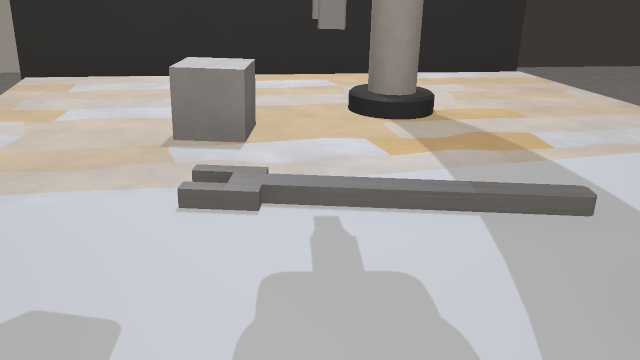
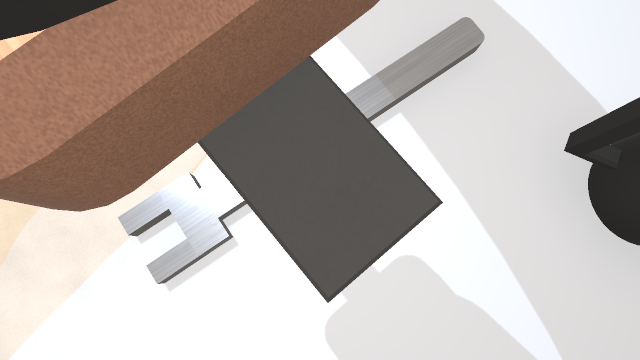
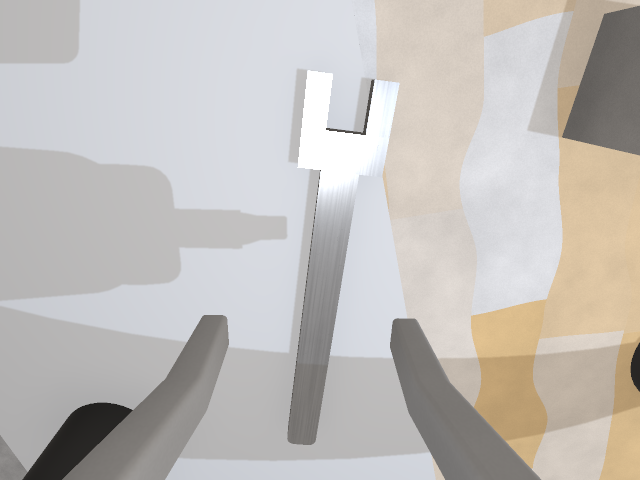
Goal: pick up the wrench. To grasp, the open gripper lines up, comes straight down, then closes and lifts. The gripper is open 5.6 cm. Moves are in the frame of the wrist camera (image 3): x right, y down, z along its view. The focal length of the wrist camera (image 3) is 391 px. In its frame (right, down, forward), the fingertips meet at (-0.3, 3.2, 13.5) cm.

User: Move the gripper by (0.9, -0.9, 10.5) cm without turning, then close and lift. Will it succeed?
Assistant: Yes.

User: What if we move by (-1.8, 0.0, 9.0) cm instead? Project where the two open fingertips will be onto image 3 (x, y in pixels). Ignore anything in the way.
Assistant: (233, 294) and (331, 296)

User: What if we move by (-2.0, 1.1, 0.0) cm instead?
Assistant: (170, 363) and (334, 365)
